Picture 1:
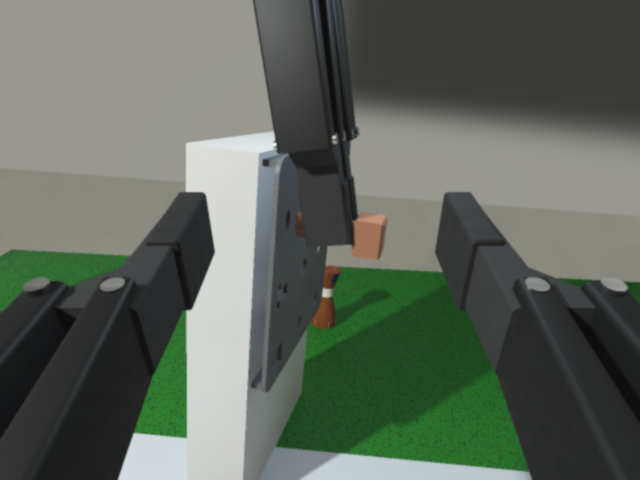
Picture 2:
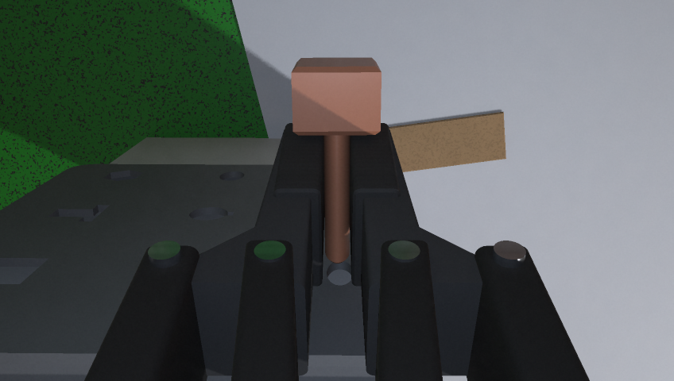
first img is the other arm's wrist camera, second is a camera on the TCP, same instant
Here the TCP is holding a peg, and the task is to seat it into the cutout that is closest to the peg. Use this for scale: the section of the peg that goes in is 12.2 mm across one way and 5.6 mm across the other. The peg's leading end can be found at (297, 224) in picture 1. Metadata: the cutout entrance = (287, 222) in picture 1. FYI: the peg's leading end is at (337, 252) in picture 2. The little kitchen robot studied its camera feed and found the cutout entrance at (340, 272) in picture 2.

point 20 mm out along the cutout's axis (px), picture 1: (327, 229)
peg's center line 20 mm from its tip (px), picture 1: (337, 230)
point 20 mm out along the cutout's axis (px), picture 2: (340, 188)
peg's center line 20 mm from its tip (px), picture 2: (336, 167)
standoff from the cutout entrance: 4.7 mm
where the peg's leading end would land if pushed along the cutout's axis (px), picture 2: (337, 271)
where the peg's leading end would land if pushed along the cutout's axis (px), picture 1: (288, 223)
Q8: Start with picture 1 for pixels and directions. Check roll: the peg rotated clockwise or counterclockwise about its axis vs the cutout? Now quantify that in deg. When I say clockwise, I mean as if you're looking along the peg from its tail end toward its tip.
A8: 1° counterclockwise
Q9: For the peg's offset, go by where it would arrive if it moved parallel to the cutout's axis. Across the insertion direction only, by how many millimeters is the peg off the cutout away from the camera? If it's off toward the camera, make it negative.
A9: +0.7 mm
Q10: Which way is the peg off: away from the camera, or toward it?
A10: away
